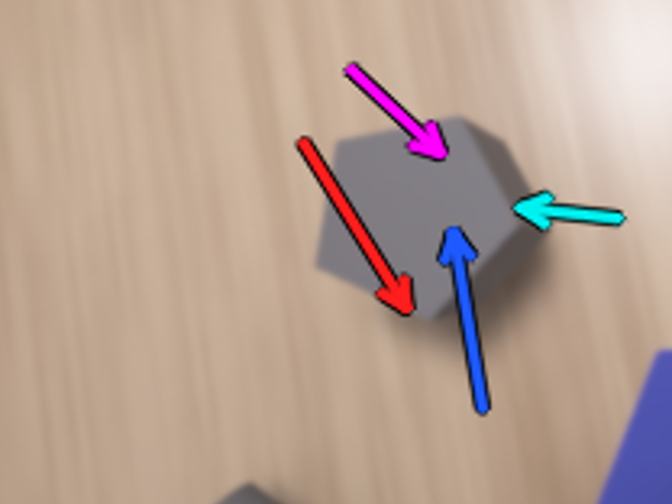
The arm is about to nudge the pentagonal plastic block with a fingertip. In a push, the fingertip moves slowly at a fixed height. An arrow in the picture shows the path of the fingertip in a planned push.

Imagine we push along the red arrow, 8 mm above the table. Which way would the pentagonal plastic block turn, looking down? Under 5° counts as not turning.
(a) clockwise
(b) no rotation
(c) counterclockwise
c

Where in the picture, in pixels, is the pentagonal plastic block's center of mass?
[442, 216]

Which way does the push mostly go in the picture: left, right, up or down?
down

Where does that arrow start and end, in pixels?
From [303, 143] to [406, 308]
